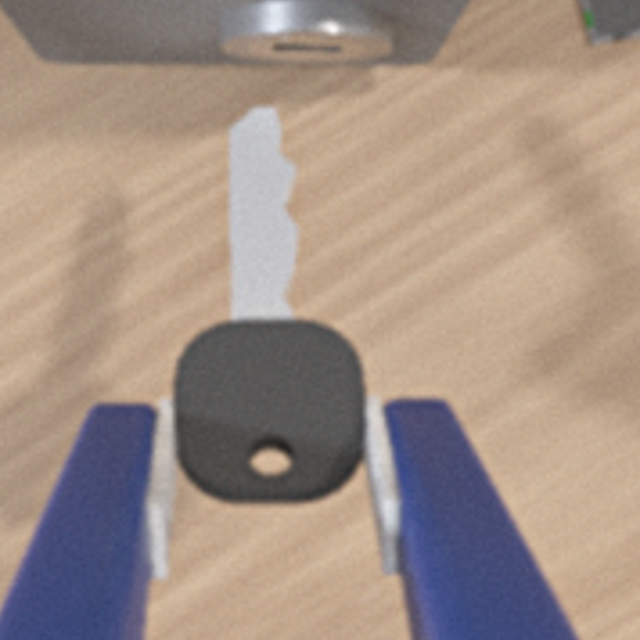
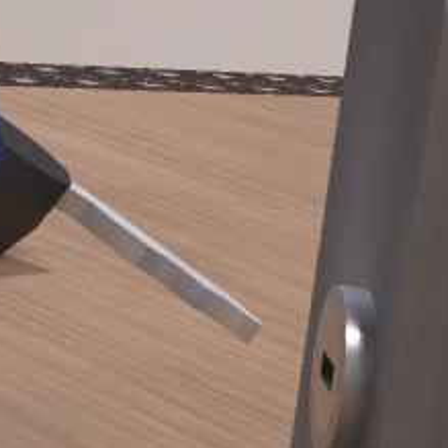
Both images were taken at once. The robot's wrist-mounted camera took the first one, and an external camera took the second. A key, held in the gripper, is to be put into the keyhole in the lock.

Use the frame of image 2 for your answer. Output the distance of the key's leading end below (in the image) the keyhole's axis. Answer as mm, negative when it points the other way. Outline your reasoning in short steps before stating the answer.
Tip at x=253, y=332, keyhole at x=327, y=371
Gap along the axis ≈ 7.9 mm
Pushed straight in, it lands at x=323, y=339
Its miss has a component of 31.4 px up in the image
Scale that way ≈ 9.33 px/mm
Offset = 31.4 / 9.33 = 3.4 mm
Answer: -3.4

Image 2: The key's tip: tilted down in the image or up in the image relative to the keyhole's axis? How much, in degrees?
29° down

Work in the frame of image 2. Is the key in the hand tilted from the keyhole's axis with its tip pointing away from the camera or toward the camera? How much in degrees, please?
9° away

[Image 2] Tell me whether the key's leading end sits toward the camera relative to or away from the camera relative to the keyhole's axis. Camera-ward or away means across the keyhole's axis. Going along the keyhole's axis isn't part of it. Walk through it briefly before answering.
Image 2: tip at x=253, y=332, keyhole at x=327, y=371
Image 1: tip at x=264, y=115, keyhole at x=306, y=47
Let g be the gap along the axis, d the offset away from image 2's camera, and s the offset downward in image 2
s ≈ -3.4 mm
In image 2 it looks 8.5 mm out along the axis: 0.98 g + 0.19 d = 8.5
In image 1 it looks -4.5 mm across the axis (right is positive): -0.98 d + 0.22 s = -4.5
Solving: g = 7.9 mm, d = 3.8 mm
Answer: away
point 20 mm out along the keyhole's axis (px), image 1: x=305, y=230
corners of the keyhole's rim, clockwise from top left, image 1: x=272, y=44, x=341, y=45, x=340, y=51, x=272, y=50
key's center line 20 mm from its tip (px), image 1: x=266, y=272
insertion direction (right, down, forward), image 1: [0.01, -0.99, -0.10]
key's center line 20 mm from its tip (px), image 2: x=107, y=226
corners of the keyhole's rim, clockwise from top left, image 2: x=324, y=349, x=335, y=367, x=331, y=394, x=320, y=375
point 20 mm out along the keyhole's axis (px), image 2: x=143, y=353
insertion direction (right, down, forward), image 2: [0.97, 0.12, 0.19]
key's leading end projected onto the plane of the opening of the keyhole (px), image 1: x=264, y=43
